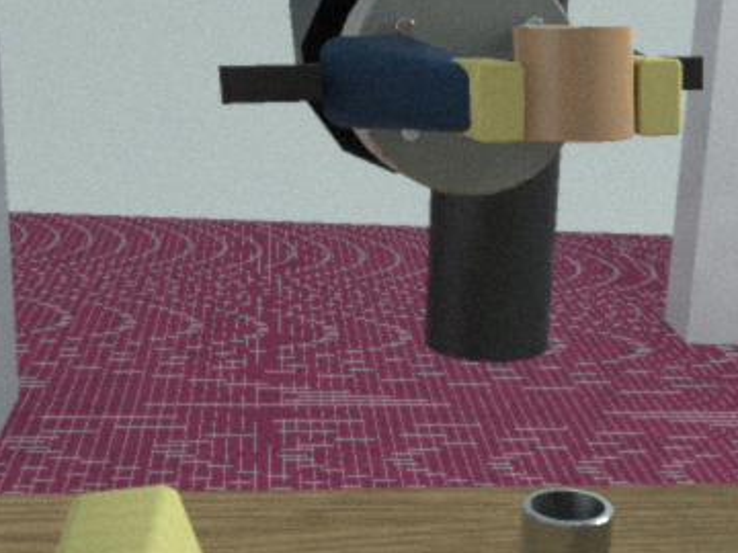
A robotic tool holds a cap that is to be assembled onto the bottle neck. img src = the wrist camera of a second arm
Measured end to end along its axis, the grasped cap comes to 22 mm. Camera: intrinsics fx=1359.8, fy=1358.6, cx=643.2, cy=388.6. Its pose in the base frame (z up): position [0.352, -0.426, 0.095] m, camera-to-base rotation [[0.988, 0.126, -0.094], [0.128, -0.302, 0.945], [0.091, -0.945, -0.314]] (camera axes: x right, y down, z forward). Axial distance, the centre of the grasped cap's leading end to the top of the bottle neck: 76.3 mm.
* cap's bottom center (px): (575, 137)
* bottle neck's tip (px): (568, 505)
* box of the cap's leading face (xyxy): [517, 131, 634, 142]
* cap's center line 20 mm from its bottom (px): (573, 36)
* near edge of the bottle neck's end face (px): (566, 524)
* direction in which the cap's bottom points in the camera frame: [0.01, 0.96, 0.27]
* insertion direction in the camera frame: [-0.09, 0.94, 0.31]
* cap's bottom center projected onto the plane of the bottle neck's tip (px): (549, 480)
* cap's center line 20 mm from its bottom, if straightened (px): (583, 36)
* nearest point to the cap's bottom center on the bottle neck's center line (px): (596, 148)
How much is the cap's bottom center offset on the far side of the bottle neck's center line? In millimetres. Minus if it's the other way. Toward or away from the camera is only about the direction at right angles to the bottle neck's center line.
+12.9
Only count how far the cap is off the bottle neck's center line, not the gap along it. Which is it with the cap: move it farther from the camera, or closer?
Move it closer to the camera, 12.9 mm.
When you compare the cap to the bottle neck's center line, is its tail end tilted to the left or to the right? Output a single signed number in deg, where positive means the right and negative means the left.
-5
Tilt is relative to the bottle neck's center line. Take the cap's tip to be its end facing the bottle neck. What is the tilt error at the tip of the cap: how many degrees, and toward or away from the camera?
3° toward the camera
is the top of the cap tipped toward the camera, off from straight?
no
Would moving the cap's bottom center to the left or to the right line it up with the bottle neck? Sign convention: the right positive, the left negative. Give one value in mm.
+4.3
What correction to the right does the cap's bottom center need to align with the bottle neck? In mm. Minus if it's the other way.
+4.3
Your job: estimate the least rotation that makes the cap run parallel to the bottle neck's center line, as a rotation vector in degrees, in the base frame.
[2, 6, 0]
